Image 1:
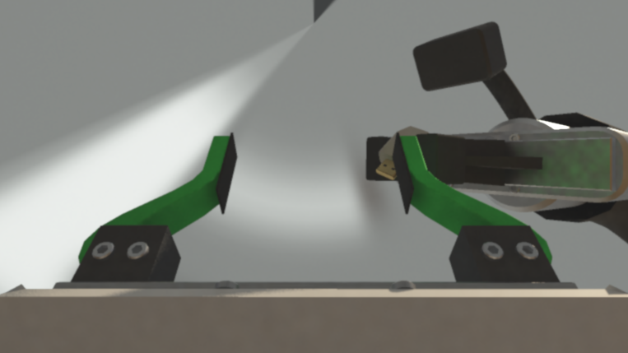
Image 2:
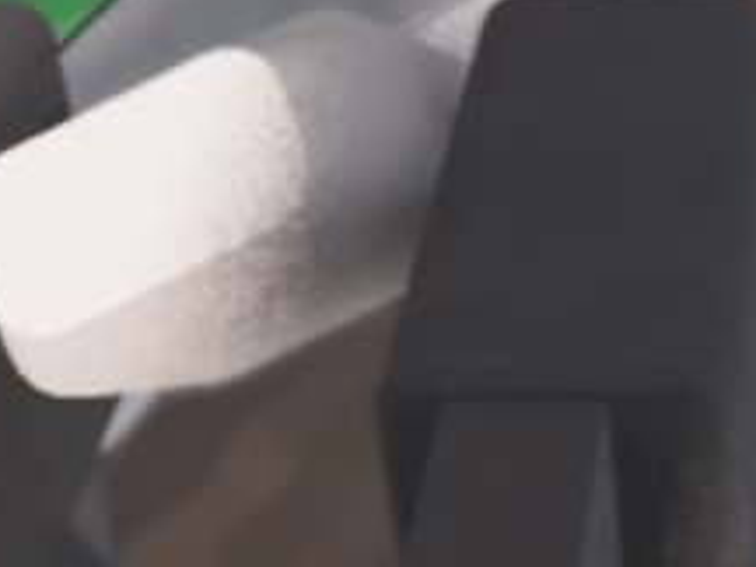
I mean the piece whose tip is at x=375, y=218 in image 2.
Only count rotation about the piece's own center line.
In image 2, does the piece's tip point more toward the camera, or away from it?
away
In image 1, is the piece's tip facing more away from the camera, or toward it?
toward
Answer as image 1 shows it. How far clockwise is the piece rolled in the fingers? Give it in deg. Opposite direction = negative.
+25.3
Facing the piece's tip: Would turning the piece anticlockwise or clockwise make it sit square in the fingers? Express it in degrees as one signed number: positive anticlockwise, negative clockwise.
+25.3
